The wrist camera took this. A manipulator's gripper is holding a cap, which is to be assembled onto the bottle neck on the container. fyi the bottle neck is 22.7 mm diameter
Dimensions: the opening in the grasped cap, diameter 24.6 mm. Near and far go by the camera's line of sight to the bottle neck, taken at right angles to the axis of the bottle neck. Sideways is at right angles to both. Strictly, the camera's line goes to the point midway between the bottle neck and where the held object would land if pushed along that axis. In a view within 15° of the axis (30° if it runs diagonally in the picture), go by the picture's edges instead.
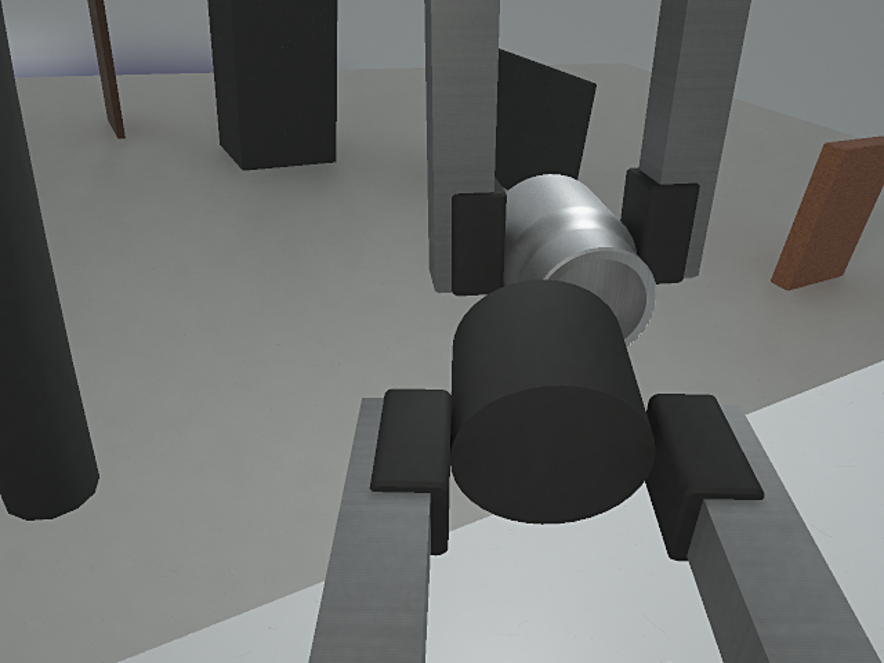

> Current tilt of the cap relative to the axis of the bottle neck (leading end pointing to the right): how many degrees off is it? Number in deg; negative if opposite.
11.1

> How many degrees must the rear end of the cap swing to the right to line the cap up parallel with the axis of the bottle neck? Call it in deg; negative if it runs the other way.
11.1

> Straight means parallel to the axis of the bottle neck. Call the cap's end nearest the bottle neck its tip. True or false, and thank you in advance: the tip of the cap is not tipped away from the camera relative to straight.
True

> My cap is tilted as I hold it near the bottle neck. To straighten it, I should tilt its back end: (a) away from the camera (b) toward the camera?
b
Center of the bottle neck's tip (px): (594, 308)
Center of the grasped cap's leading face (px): (536, 349)
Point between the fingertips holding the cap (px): (546, 425)
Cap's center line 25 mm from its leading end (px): (551, 457)
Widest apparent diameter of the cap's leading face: 169 px
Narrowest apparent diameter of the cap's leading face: 130 px
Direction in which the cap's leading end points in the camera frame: [0.03, -0.61, 0.79]
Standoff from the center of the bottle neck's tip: 3.0 mm
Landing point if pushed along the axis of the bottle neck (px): (532, 340)
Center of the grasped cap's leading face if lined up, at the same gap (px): (600, 316)
